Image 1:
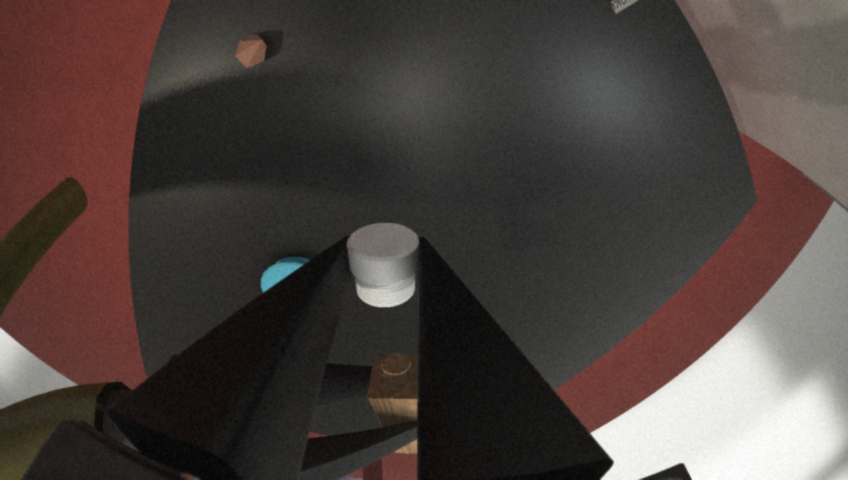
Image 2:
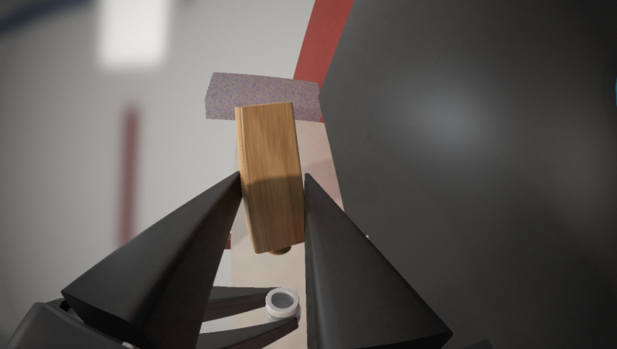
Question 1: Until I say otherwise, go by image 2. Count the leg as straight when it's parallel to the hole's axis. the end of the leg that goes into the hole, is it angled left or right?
right
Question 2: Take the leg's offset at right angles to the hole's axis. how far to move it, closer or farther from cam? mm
closer, 2 mm
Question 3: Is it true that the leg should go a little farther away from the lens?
No
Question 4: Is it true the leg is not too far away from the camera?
No
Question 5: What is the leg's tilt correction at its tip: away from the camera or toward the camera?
The tip needs 5° away from the camera.
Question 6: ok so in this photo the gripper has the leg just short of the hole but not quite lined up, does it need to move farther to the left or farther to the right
farther to the right
